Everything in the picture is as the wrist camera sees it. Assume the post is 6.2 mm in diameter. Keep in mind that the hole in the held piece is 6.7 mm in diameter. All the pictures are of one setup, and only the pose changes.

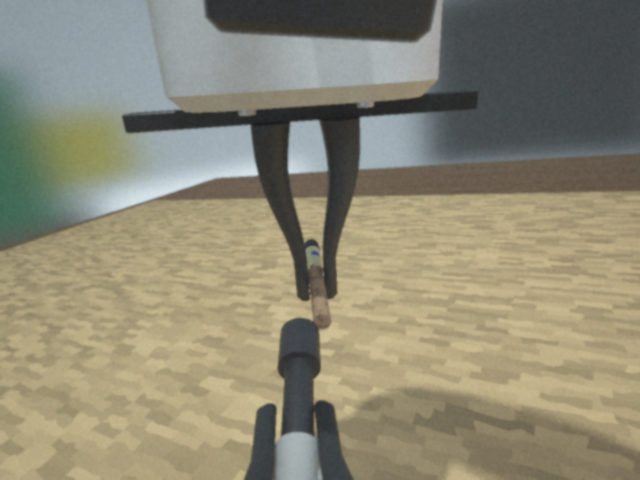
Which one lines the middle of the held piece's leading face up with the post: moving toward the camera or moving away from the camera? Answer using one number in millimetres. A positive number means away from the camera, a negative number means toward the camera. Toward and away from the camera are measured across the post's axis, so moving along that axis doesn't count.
-2.8

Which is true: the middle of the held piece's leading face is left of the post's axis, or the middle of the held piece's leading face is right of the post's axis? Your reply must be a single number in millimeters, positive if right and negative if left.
-7.9
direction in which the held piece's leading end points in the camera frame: [-0.03, -0.46, 0.89]

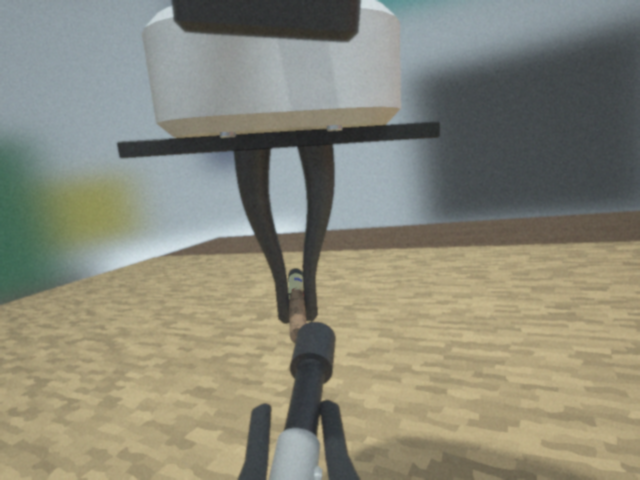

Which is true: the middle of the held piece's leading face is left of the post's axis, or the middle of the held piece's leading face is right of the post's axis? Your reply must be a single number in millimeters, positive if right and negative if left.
6.1
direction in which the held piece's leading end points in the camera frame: [0.10, -0.40, 0.91]

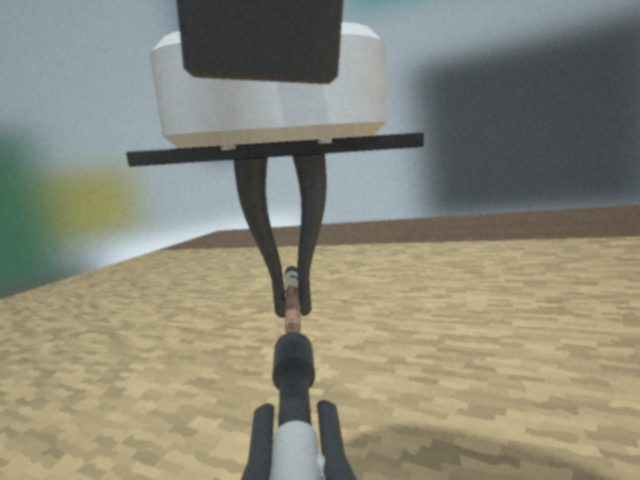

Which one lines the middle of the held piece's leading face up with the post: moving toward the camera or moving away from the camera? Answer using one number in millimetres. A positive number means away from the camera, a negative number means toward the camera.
0.0

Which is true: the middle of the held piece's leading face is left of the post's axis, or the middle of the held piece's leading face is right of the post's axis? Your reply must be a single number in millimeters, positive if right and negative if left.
0.0
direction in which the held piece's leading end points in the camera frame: [-0.08, -0.26, 0.96]

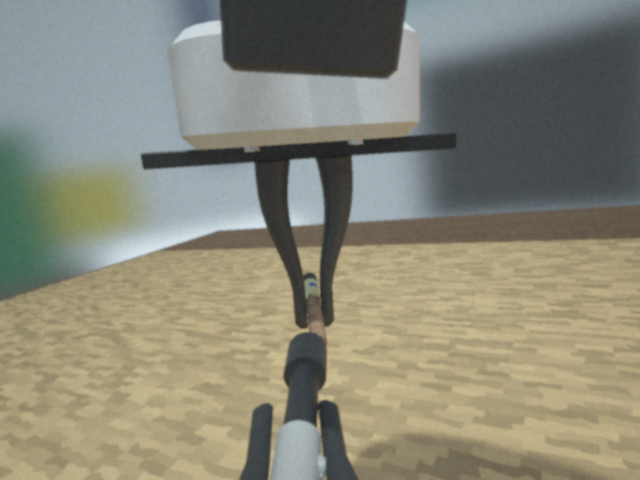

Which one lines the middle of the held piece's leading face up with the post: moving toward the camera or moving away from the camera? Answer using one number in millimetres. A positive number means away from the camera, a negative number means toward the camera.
0.6

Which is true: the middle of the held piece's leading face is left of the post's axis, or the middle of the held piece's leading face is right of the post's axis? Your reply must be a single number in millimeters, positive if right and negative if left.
-4.2
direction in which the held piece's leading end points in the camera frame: [0.02, -0.26, 0.97]

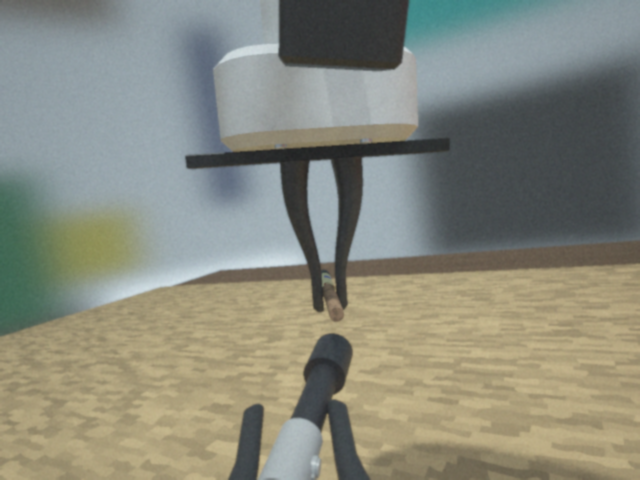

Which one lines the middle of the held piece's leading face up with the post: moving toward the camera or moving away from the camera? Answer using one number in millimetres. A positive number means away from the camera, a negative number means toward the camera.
-2.6

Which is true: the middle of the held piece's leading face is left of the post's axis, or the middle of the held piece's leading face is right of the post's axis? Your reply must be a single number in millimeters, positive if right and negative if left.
-4.8
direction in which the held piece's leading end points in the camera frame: [0.23, -0.24, 0.94]

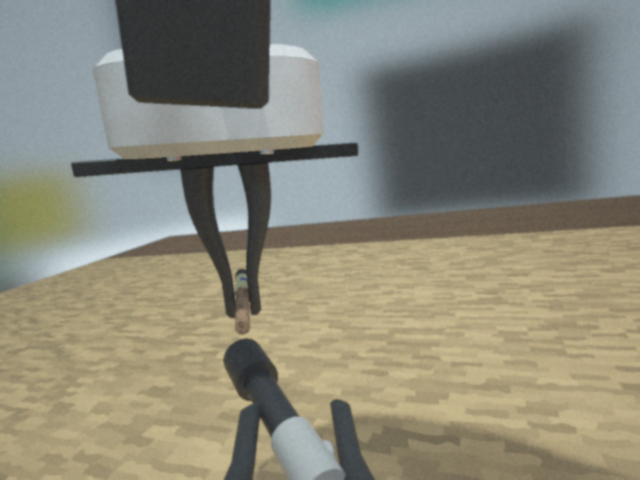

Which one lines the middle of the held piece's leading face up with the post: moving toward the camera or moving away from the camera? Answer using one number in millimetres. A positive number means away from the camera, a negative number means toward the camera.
3.5

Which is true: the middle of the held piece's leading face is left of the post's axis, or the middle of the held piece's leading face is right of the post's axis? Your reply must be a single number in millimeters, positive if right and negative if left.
-0.1
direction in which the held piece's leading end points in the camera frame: [-0.46, -0.21, 0.86]

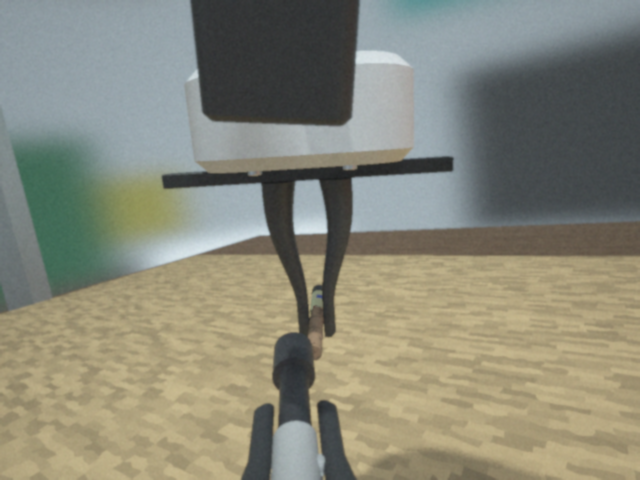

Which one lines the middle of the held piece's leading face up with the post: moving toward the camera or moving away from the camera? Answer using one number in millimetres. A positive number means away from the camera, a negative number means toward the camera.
7.8

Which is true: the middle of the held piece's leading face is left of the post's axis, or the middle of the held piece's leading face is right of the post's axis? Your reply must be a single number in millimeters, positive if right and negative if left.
-7.7
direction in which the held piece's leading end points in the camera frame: [-0.08, -0.26, 0.96]

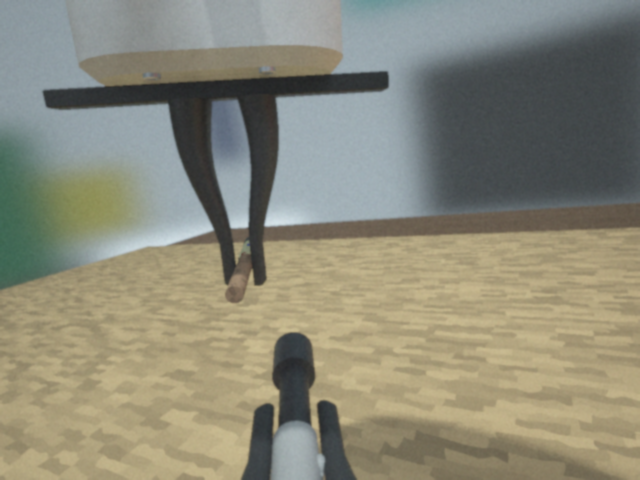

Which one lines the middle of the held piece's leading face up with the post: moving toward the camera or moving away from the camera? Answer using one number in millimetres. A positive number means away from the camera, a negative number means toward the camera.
-17.5

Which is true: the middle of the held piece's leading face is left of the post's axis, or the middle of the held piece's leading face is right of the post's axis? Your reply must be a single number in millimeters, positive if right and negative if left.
21.8
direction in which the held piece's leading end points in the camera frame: [-0.08, -0.26, 0.96]
